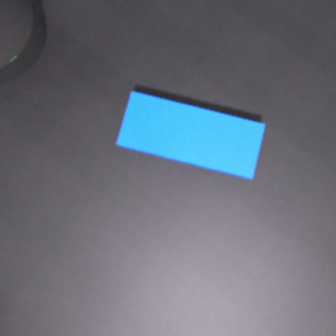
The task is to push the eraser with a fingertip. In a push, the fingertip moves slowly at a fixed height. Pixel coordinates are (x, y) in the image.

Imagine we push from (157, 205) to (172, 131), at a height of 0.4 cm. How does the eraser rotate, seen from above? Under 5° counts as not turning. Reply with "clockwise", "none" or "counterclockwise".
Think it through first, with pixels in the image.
In the image, it goes mostly up.
The center of mass is at (191, 136).
The push's line passes left of the center of mass.
Pushing up, left of the center of mass, turns it clockwise.
Answer: clockwise
